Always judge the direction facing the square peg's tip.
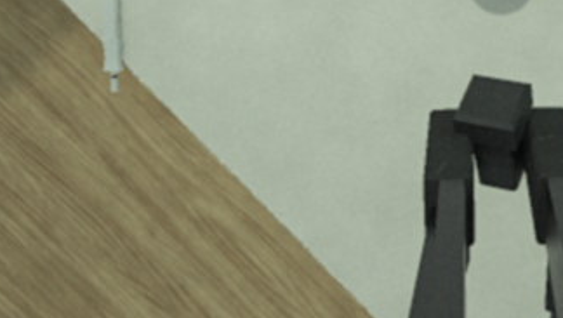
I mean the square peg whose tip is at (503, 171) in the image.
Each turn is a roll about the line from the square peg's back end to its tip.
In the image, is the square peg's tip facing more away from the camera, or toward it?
Away
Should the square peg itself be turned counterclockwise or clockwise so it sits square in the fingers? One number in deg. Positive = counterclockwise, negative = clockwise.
-19.9
